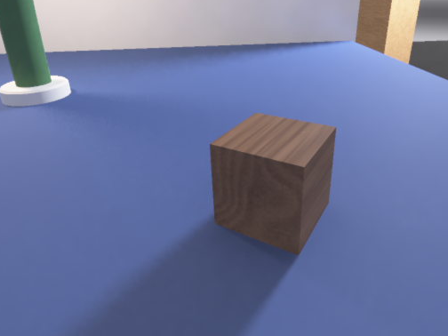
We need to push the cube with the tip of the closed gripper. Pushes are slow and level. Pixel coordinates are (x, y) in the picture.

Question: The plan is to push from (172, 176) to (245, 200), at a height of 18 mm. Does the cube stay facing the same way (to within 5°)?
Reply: No.
